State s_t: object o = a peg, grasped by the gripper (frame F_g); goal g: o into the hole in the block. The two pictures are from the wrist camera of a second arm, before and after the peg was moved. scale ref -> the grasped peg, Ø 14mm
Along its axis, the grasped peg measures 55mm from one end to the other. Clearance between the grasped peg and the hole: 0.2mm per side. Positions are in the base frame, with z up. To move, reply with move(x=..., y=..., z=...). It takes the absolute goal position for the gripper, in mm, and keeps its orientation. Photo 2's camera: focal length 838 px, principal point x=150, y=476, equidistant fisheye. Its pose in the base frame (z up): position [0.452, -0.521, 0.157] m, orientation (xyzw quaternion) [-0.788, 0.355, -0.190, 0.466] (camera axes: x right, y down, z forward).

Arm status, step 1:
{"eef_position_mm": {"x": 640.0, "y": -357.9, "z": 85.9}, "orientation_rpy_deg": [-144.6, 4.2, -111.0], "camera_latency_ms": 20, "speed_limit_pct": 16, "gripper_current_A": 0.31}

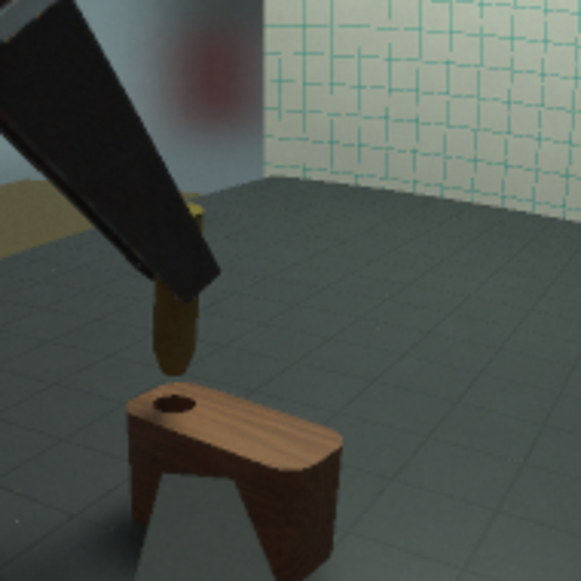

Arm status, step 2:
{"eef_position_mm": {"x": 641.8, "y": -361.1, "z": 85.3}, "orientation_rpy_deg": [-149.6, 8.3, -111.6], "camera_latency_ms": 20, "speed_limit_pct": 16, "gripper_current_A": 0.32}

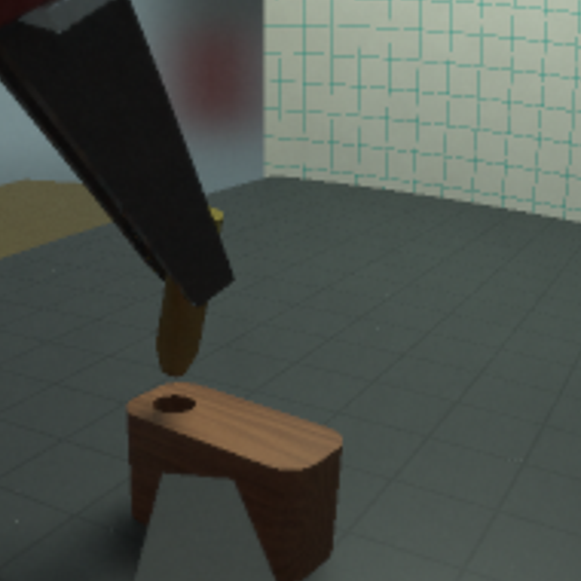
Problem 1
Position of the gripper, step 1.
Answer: {"x": 640.0, "y": -357.9, "z": 85.9}
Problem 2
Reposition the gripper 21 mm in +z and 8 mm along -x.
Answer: move(x=633.8, y=-361.1, z=106.3)
